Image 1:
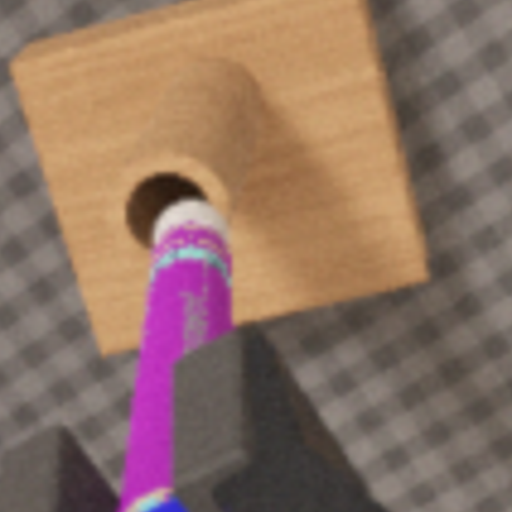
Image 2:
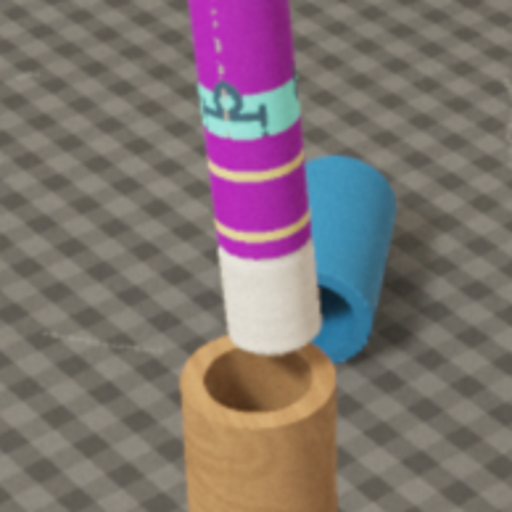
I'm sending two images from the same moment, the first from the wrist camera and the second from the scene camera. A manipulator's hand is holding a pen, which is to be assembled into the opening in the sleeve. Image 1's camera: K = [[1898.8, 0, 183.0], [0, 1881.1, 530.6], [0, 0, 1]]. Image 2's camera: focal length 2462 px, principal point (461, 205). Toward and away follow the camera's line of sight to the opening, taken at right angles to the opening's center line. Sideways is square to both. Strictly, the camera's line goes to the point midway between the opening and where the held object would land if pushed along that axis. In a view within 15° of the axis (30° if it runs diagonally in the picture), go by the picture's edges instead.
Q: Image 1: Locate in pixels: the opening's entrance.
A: (168, 214)
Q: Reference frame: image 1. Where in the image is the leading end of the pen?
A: (192, 237)
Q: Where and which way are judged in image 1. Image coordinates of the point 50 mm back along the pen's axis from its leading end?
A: (187, 350)
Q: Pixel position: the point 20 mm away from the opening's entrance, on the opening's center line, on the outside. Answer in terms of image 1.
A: (148, 262)
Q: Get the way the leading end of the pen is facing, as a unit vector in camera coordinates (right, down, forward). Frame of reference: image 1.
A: [0.02, -0.37, 0.93]
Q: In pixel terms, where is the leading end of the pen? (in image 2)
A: (275, 335)
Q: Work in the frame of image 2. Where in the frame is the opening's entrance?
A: (258, 378)
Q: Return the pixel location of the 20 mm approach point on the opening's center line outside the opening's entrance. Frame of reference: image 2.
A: (252, 216)
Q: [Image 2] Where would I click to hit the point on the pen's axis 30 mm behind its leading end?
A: (246, 71)
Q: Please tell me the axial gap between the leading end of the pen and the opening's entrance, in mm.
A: 2.7 mm
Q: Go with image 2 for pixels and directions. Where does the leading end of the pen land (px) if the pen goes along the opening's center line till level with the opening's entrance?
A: (276, 356)
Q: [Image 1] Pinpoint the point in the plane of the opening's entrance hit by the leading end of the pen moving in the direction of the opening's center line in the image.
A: (194, 230)
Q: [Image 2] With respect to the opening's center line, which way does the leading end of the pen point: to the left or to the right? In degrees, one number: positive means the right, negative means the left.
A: 3.8
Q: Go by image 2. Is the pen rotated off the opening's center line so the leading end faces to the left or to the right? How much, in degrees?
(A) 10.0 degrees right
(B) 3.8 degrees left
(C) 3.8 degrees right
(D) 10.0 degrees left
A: C
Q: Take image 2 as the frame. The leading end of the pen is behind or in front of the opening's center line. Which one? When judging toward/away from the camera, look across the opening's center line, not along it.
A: behind
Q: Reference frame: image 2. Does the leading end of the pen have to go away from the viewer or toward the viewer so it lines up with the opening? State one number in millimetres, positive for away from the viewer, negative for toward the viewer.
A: -3.4
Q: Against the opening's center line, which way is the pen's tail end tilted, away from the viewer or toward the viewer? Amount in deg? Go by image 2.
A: away, 5.4 degrees
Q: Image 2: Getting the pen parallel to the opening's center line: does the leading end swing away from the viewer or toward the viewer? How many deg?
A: away, 5.4 degrees
